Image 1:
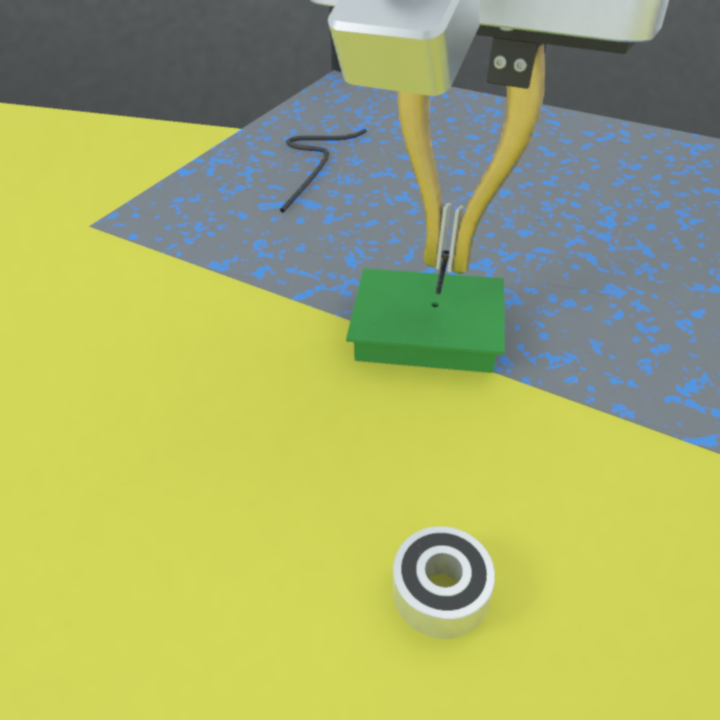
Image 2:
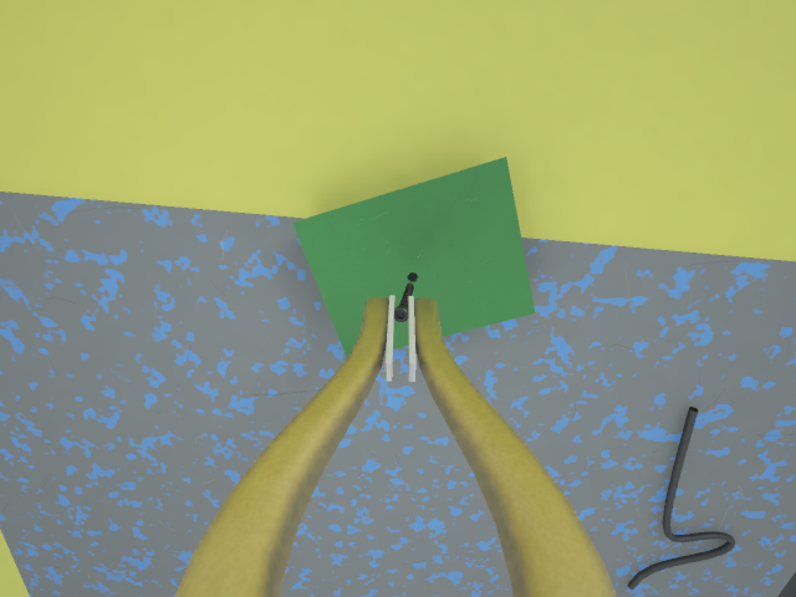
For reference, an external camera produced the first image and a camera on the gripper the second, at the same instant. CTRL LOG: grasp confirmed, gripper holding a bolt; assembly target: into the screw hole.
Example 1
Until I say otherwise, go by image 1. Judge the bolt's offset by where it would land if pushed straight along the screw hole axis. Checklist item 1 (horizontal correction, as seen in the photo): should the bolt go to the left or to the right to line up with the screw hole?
Left
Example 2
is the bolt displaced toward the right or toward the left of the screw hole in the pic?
toward the right
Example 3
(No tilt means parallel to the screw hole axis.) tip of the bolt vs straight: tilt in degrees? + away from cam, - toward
+4°
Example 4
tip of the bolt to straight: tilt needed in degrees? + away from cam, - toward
-4°
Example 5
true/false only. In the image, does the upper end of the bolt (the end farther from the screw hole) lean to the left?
false
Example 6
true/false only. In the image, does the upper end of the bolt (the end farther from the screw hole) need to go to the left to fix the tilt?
true
